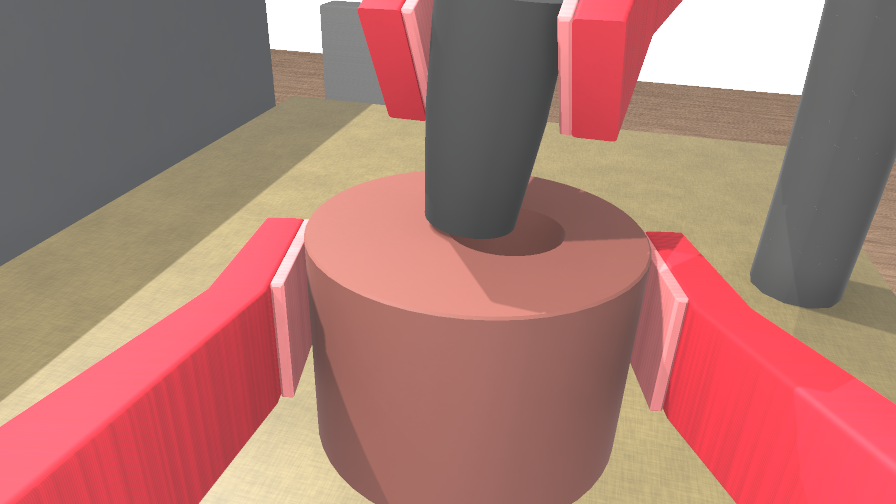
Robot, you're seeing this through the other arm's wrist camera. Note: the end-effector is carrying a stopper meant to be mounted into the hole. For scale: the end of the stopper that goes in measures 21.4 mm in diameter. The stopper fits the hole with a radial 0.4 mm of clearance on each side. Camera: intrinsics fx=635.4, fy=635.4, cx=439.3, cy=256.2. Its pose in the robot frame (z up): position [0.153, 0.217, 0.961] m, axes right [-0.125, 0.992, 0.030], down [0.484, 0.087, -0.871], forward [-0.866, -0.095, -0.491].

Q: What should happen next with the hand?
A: Swing the stopper's back end 5° left, pivoting on its tip. Move the stopper 6.9 mm right and 2.1 mm to the near side. Then slide it straight in.
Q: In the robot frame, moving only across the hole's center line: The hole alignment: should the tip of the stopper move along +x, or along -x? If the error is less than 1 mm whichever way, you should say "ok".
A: +x
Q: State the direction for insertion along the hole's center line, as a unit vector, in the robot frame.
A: [0.04, 0.01, -1.00]
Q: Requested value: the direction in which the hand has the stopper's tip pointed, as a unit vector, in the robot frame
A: [0.02, -0.08, -1.00]
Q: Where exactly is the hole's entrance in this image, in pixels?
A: (505, 229)
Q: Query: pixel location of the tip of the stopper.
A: (470, 217)
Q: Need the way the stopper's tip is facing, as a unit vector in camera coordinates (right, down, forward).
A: [-0.11, 0.87, 0.48]
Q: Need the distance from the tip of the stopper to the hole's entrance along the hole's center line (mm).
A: 0.9
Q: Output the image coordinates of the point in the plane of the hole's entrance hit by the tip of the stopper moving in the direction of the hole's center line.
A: (469, 222)
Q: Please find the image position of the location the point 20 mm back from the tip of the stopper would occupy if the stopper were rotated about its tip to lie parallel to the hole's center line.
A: (475, 114)
